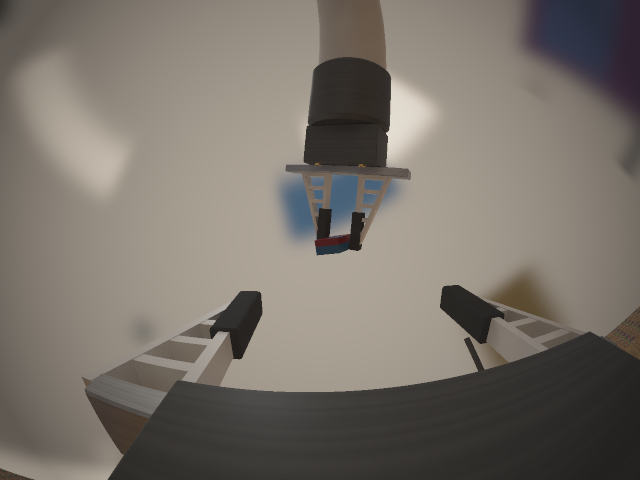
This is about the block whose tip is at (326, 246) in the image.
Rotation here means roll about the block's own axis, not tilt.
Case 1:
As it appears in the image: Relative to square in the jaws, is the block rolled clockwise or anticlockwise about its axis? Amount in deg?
anticlockwise, 15 degrees

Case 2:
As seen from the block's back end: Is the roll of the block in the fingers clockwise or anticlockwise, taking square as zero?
clockwise

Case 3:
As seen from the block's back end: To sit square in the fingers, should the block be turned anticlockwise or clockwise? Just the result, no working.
anticlockwise
